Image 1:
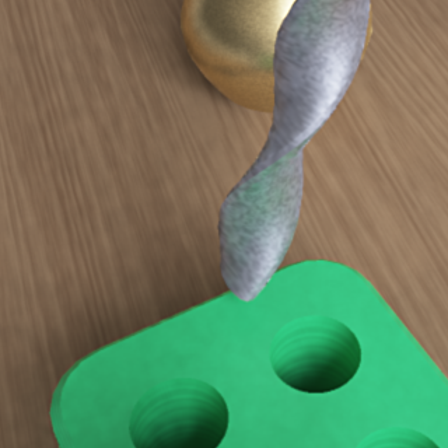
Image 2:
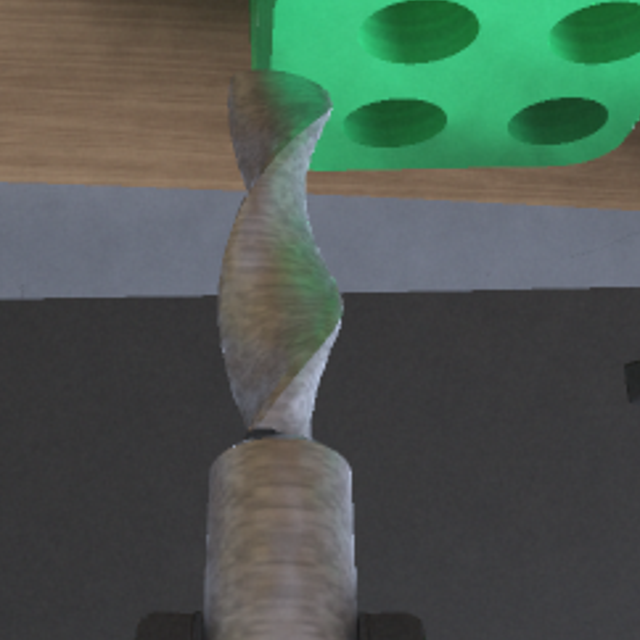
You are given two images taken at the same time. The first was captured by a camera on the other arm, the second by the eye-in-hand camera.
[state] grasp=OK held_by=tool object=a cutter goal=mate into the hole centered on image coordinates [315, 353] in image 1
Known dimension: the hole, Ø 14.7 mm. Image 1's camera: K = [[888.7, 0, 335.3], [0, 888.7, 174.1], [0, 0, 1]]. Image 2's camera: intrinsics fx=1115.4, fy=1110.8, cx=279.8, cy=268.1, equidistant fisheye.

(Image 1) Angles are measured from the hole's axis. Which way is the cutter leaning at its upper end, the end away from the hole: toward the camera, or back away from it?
Back away from it

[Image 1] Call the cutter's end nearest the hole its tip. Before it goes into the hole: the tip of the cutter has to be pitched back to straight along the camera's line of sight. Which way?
Away from the lens

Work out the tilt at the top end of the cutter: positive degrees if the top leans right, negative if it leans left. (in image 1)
+17°

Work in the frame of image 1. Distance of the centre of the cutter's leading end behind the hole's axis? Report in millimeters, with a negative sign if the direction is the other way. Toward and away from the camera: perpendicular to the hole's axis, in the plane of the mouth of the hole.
12.2

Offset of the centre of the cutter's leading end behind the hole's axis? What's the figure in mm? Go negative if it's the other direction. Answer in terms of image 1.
12.2

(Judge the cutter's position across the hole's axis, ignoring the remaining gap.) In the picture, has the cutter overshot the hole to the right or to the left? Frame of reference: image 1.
It has overshot to the left.

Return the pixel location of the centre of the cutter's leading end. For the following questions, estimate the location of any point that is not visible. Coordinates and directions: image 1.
[238, 276]

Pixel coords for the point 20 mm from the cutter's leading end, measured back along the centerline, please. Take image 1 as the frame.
[273, 176]

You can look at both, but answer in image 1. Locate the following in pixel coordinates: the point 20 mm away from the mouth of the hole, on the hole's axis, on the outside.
[319, 273]

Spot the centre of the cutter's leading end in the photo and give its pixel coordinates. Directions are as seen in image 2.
[280, 89]

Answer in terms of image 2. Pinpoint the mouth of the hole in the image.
[418, 32]

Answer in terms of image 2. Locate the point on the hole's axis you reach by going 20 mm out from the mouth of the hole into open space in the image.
[436, 183]

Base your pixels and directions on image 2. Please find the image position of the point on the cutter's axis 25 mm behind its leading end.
[280, 239]

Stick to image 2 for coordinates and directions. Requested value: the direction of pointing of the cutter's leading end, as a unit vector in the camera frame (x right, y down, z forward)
[0.00, -0.74, 0.67]

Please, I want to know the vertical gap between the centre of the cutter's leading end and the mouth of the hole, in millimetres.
4.7

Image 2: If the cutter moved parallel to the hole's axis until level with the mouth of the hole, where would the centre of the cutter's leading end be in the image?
[278, 56]

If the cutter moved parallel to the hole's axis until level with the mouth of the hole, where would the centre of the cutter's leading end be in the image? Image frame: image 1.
[239, 293]

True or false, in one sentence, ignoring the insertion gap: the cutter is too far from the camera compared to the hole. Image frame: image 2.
True, it is too far from the camera.

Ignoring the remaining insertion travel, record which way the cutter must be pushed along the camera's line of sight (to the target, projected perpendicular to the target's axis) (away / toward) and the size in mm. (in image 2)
Toward, 2.8 mm
